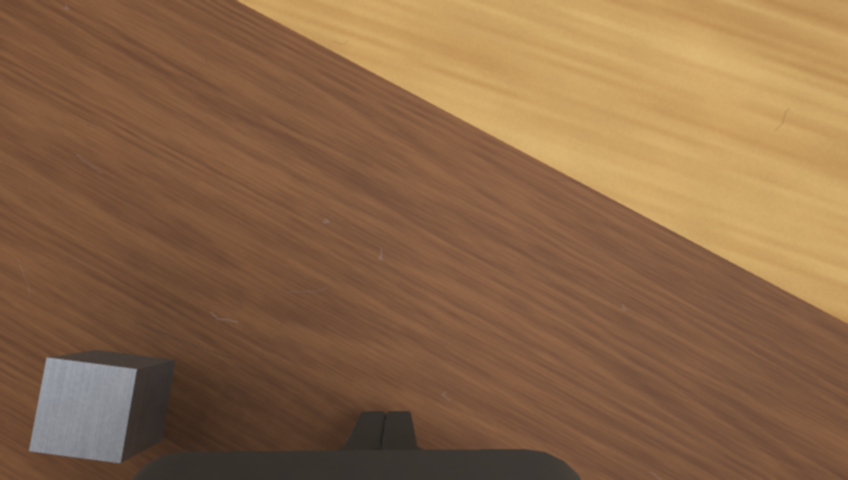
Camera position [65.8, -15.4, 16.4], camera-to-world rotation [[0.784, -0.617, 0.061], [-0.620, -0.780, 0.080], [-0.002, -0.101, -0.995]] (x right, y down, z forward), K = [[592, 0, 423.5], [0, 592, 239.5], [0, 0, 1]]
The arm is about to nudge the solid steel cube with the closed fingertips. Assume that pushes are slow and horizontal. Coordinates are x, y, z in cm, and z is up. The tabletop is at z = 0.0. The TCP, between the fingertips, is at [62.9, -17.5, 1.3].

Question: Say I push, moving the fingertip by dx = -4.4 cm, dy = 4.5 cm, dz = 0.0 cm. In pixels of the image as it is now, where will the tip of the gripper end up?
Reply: [134, 407]

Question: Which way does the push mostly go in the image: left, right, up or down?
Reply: left

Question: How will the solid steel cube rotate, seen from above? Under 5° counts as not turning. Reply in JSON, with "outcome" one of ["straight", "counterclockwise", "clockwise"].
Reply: {"outcome": "straight"}
